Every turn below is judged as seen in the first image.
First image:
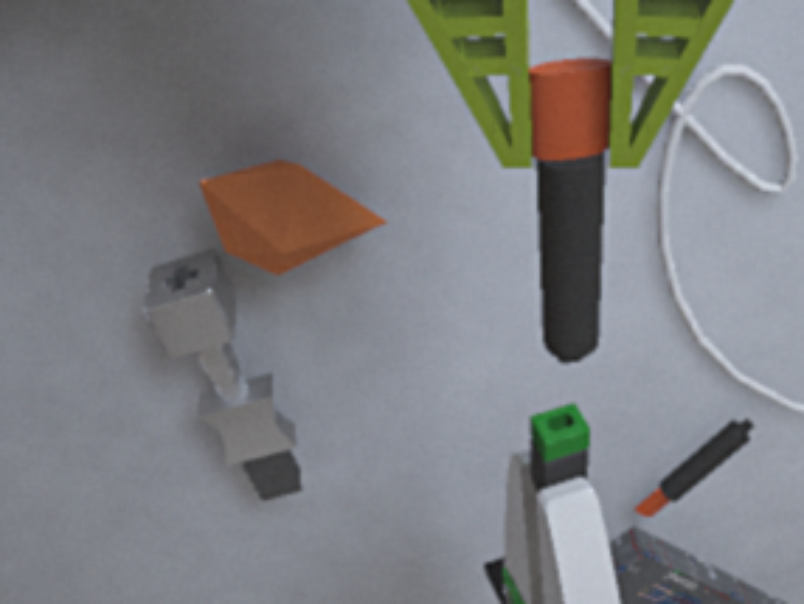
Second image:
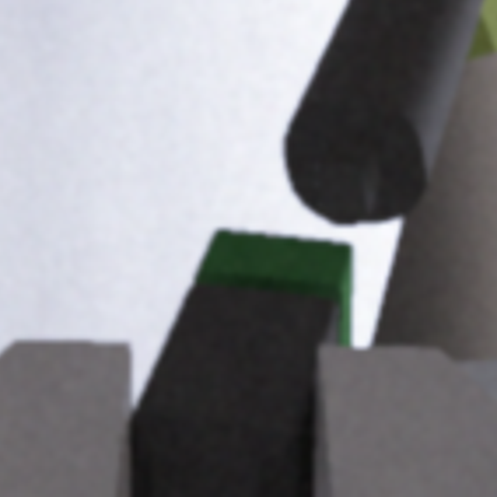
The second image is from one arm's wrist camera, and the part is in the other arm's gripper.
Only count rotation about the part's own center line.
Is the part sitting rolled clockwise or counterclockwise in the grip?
counterclockwise
